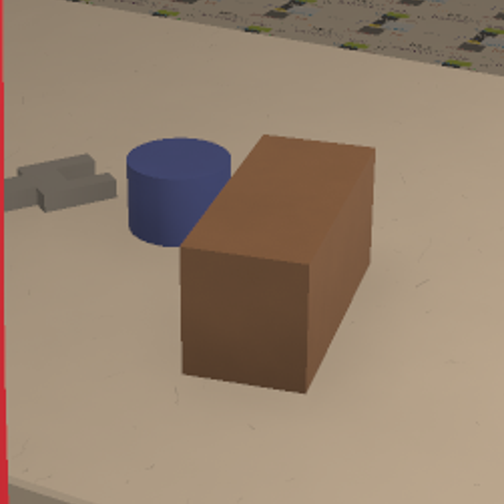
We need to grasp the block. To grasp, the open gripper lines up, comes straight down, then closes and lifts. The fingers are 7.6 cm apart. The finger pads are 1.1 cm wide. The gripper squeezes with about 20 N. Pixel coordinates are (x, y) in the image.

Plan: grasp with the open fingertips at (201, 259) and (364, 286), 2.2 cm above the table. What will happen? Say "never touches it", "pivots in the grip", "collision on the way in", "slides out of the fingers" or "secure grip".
secure grip
